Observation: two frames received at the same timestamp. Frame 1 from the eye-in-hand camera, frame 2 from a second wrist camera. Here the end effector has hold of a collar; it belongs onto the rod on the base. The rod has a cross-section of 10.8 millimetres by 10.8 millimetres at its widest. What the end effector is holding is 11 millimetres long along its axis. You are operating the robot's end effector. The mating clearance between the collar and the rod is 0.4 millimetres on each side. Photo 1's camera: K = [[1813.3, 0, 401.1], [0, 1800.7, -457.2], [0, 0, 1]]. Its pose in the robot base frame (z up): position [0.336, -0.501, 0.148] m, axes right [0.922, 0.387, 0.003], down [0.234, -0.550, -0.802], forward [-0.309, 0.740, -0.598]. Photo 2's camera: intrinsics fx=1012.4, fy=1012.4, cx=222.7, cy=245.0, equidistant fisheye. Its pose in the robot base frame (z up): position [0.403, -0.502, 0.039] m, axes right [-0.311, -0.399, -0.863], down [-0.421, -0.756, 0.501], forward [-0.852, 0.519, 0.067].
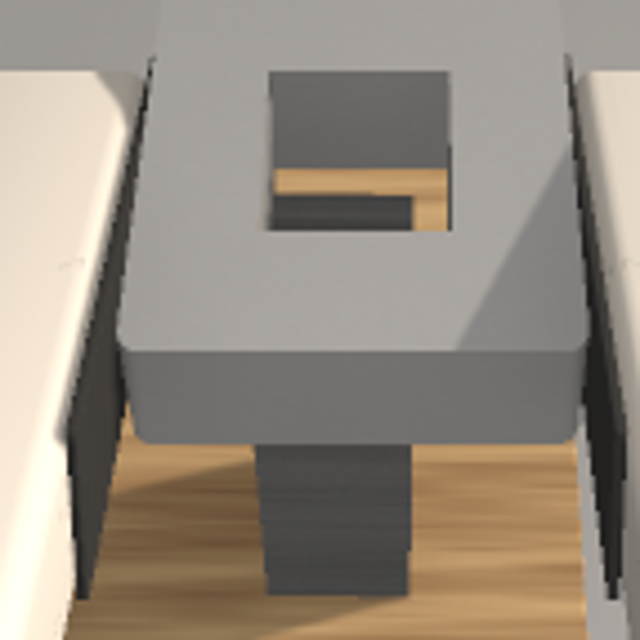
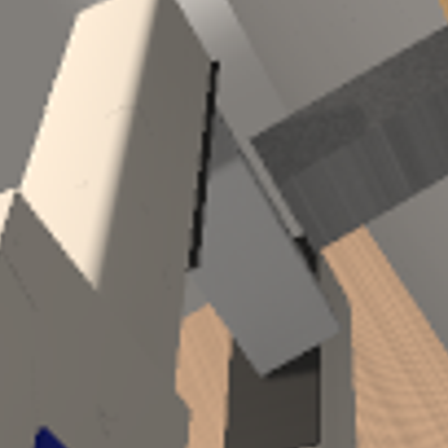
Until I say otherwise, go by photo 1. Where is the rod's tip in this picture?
(332, 265)
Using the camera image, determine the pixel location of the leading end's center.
(359, 244)
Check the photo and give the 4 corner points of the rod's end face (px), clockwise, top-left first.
(257, 192), (415, 195), (413, 344), (243, 341)
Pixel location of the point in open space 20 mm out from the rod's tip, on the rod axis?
(325, 77)
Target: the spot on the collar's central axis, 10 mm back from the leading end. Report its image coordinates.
(357, 153)
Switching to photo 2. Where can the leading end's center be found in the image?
(263, 187)
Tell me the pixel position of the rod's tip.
(281, 195)
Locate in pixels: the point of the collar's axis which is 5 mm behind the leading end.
(224, 209)
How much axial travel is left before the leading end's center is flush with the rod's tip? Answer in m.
0.0014 m
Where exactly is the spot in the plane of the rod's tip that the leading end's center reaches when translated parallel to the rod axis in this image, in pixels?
(273, 181)
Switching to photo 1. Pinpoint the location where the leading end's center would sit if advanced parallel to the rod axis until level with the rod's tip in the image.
(359, 256)
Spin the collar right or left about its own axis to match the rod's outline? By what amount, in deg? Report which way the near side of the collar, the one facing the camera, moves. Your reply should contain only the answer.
1 deg left
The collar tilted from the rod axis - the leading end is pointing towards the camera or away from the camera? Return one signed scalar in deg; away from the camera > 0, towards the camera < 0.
-1
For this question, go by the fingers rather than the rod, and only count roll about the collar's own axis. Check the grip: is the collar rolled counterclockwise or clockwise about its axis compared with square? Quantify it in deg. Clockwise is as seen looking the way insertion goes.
0 deg
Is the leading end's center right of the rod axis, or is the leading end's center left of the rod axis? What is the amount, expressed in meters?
0.0018 m right
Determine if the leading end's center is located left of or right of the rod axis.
right
